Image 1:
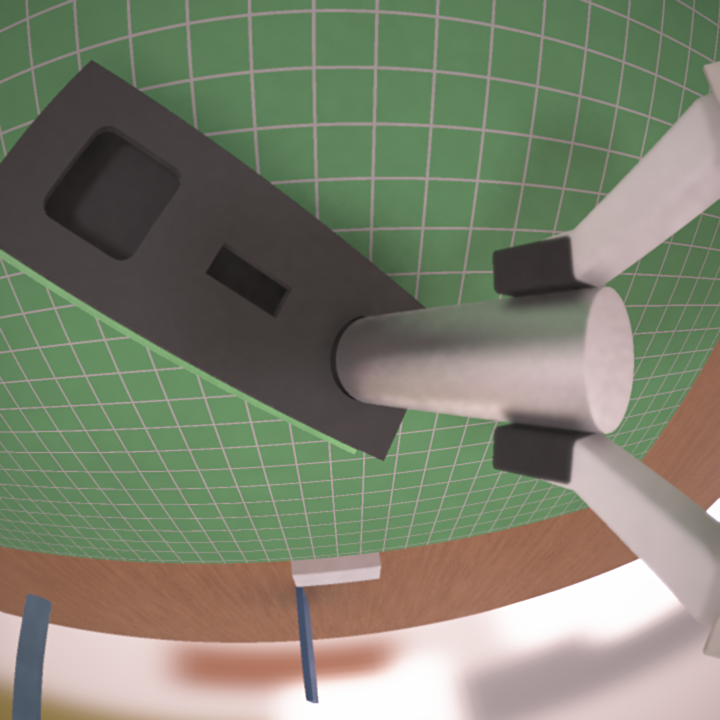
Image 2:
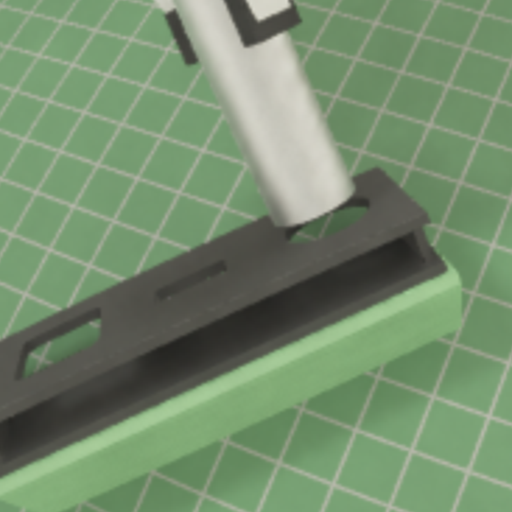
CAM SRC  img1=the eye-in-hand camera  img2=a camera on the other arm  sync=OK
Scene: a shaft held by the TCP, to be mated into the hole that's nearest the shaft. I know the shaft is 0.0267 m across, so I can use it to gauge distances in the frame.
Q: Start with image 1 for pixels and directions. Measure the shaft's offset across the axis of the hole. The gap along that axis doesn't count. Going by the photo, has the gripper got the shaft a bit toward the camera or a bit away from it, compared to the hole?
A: A bit toward the camera, 2.3 mm.

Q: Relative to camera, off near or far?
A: Near

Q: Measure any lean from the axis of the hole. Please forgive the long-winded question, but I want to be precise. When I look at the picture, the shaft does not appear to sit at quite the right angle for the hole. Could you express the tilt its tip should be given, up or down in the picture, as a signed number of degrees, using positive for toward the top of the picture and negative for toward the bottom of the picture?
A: +4°

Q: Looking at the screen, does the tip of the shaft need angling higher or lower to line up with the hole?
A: Higher

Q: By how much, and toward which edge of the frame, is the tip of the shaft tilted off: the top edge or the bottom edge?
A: 4° toward the bottom edge
